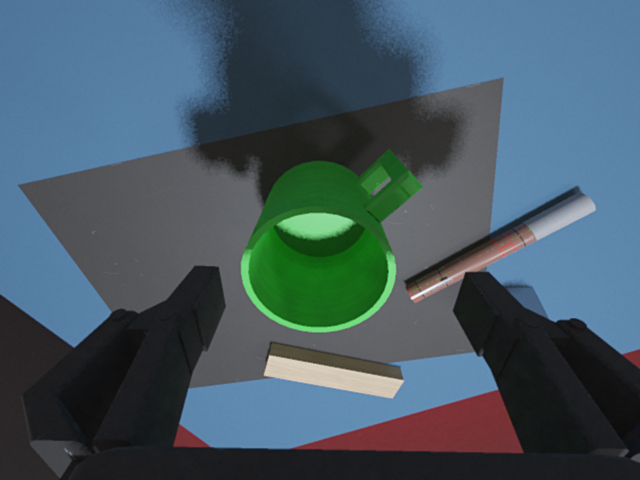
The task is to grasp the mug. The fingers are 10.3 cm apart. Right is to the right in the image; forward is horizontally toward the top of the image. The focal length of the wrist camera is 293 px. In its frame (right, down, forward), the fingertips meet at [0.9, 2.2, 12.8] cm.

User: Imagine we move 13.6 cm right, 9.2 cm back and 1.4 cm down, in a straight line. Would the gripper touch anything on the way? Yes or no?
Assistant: No

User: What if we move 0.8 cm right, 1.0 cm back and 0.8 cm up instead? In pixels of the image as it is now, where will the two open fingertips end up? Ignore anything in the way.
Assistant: [239, 317] and [479, 322]

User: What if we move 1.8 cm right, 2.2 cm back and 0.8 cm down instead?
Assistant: [271, 311] and [478, 315]

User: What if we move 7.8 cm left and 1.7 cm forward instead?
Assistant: [24, 252] and [276, 257]

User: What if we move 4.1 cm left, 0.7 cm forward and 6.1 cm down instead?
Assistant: [182, 214] and [352, 218]

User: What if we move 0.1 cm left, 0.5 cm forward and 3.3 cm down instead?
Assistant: [237, 239] and [432, 244]

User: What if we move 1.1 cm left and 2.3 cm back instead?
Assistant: [206, 324] and [423, 328]

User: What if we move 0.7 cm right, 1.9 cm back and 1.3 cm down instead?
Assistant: [250, 301] and [453, 305]

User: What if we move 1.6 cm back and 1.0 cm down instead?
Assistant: [234, 300] and [442, 304]
